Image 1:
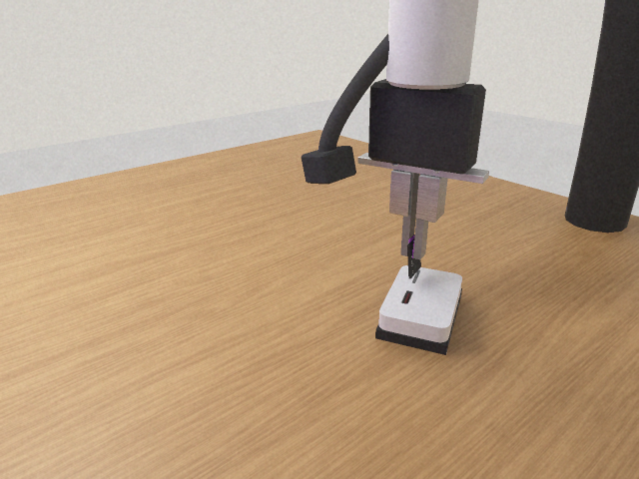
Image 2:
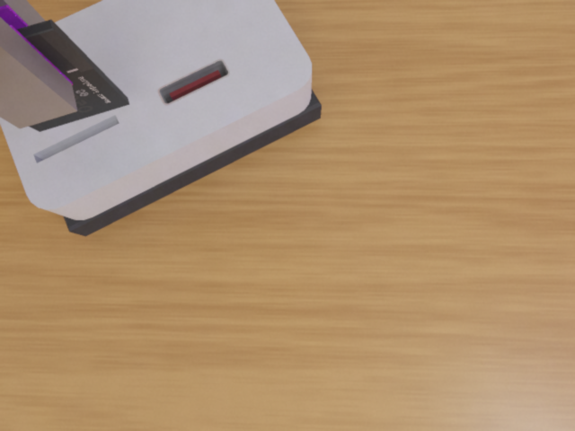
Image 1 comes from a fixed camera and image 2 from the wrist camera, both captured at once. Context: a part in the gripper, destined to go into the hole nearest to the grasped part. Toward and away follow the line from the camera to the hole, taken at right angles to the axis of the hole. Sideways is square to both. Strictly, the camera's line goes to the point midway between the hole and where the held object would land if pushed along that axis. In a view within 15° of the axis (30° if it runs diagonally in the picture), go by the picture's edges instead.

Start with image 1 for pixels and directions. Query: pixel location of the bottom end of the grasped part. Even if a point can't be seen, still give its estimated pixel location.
(415, 272)

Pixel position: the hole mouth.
(416, 276)

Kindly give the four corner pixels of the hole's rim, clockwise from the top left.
(417, 269), (420, 270), (415, 283), (411, 282)

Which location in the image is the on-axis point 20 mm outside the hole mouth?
(418, 257)

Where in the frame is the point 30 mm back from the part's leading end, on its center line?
(413, 241)

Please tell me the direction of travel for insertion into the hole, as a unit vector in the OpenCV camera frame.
[0.02, 0.90, 0.44]

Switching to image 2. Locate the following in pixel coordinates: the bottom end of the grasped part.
(84, 114)

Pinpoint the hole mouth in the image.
(76, 138)

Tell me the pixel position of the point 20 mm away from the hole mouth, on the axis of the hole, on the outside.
(23, 101)

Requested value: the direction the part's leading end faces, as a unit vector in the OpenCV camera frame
[-0.01, 0.12, 0.99]

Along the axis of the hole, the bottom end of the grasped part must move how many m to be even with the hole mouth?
0.0077 m

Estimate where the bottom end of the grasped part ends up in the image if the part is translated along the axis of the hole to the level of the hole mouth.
(100, 128)

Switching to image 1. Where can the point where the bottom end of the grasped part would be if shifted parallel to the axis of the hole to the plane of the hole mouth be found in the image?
(414, 280)

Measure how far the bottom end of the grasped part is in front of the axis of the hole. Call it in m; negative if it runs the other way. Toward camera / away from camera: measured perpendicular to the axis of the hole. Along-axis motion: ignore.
0.0070

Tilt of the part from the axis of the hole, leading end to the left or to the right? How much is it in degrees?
right, 6°

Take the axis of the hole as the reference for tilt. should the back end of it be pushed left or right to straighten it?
right

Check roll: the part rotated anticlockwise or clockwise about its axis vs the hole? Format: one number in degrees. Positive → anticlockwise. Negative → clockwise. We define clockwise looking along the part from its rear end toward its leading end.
-10

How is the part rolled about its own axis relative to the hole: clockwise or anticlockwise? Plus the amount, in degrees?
clockwise, 10°

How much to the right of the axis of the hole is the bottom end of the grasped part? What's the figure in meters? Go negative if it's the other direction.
-0.0014

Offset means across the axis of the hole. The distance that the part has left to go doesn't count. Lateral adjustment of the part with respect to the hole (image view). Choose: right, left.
Right

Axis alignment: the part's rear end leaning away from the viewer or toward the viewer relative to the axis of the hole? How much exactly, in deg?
away, 1°

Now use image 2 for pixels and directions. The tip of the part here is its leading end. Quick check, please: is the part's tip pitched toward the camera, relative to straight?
No

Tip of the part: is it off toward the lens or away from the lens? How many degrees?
Away from the lens, 6°
